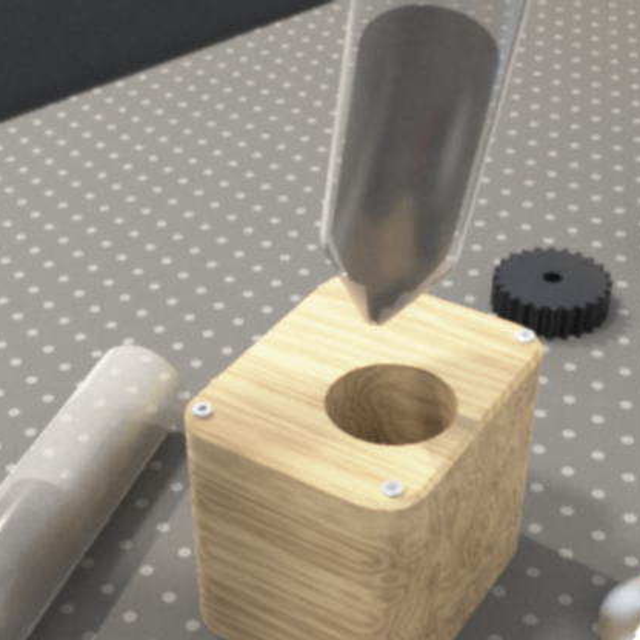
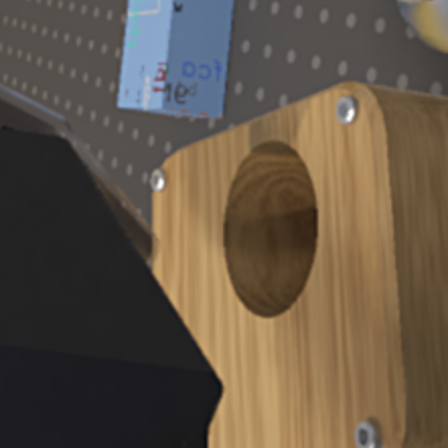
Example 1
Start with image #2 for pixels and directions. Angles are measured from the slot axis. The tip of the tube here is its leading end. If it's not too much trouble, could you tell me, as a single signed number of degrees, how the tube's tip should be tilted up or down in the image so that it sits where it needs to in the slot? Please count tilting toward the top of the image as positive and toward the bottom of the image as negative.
+16°
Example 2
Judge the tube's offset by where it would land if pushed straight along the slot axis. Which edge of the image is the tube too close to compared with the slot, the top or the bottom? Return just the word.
bottom
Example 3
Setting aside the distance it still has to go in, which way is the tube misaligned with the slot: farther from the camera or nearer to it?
Farther
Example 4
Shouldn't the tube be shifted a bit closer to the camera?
Yes
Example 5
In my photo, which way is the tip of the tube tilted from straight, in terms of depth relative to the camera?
Away from the camera
